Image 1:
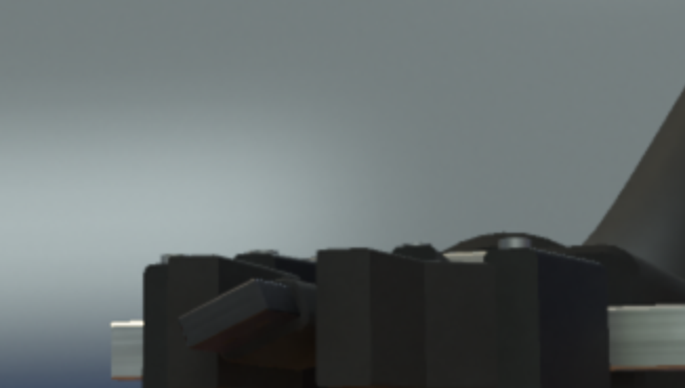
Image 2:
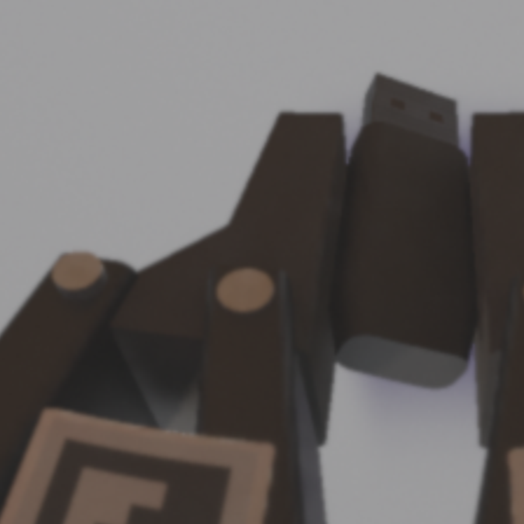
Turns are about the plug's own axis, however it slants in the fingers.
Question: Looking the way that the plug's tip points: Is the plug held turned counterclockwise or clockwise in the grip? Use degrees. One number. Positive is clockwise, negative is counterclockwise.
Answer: 23.9
